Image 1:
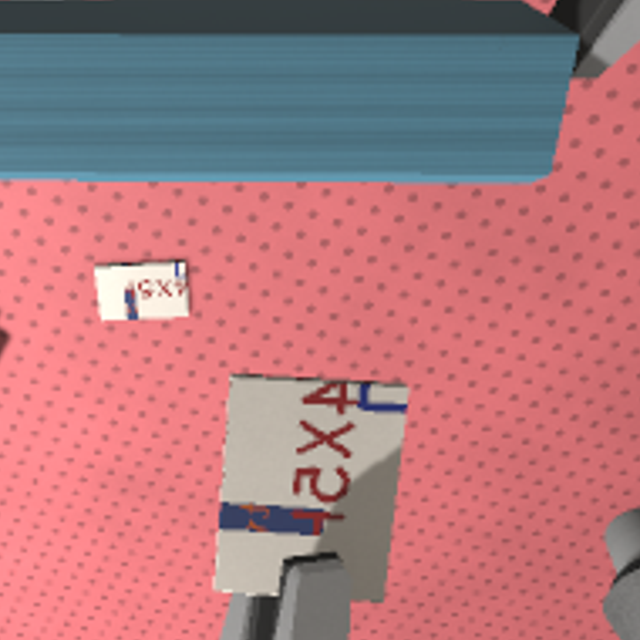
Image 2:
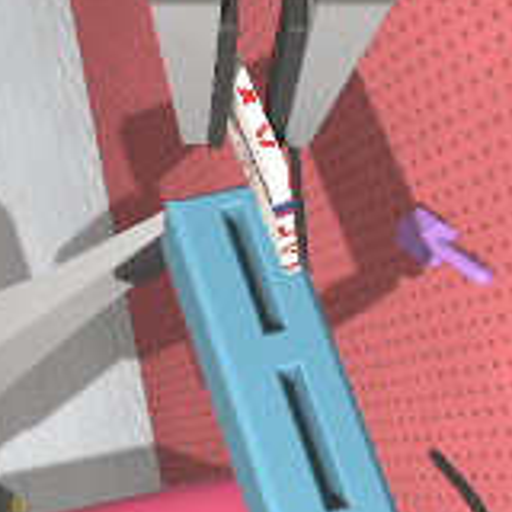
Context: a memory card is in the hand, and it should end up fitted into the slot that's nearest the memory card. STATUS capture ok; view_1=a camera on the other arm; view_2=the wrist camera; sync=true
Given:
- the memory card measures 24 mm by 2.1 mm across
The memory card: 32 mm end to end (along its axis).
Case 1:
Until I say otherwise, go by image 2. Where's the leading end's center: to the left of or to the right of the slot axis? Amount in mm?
1.1 mm left
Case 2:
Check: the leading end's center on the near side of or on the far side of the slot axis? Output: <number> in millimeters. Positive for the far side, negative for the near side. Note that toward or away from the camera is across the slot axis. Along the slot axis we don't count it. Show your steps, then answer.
Image 2: leading end at [263, 203], slot at [253, 266]
Image 1: leading end at [318, 379], slot at [378, 157]
Let g be the gap along the axis, d the offset away from image 2's camera, and s the offset to the right in image 2
s ≈ -1.1 mm
In image 2 it looks 9.3 mm out along the axis: 0.51 g + 0.86 d + 0.01 s = 9.3
In image 1 it looks 30.1 mm out along the axis: 0.95 g - 0.22 d - 0.22 s = 30.1
Solving: g = 29.8 mm, d = -6.9 mm
Answer: -6.9
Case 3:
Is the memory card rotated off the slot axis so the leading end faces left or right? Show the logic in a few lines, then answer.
Leading end at [263, 203]
30 mm back along its center line: [242, 90]
If it were straight, that would be at [301, 65]
The difference has a component of 49.6 px left
At about 8.26 px/mm, that's 49.6 / 8.26 = 6.0 mm
Its back end leans asin(6.0 / 30) = 12° that way, so its leading end points right
Answer: Right
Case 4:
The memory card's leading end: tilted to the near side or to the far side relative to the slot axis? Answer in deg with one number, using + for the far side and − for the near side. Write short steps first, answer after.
Leading end at [263, 203]
30 mm back along its center line: [242, 90]
If it were straight, that would be at [301, 65]
The difference has a component of 33.6 px to the near side
At about 6.64 px/mm, that's 33.6 / 6.64 = 5.1 mm
Its back end leans asin(5.1 / 30) = 10° that way, so its leading end points to the far side
Answer: +10
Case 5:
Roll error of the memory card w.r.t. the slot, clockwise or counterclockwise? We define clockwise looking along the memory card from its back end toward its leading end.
Counterclockwise
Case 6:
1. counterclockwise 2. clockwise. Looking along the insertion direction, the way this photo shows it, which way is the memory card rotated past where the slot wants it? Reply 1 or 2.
1
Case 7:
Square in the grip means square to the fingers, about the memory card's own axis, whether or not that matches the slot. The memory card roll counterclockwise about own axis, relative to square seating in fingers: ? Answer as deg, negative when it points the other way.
+20
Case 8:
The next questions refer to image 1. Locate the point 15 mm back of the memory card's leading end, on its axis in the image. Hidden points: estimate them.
[308, 483]
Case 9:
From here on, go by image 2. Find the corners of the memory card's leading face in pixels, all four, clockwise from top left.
[229, 139], [242, 134], [299, 269], [286, 275]
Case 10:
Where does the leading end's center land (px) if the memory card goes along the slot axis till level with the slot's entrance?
[238, 297]
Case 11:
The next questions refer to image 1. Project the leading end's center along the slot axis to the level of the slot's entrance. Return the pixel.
[342, 169]
